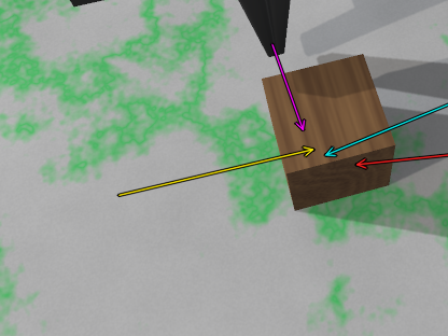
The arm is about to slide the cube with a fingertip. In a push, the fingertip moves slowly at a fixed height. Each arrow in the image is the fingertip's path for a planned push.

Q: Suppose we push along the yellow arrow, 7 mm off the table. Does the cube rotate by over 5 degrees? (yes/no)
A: no
